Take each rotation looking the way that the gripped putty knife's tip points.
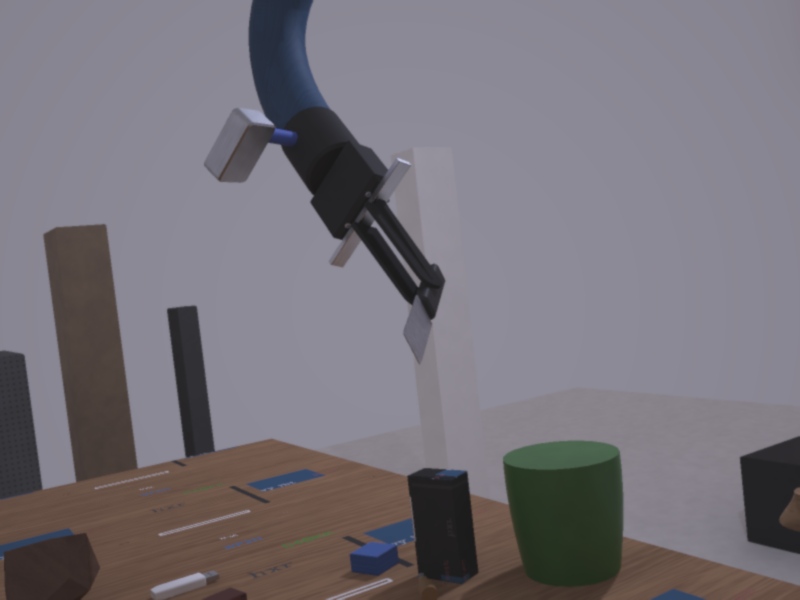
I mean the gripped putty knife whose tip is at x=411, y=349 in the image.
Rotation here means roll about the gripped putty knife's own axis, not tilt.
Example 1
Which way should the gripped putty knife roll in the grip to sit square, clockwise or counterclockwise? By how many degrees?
Clockwise, 30°
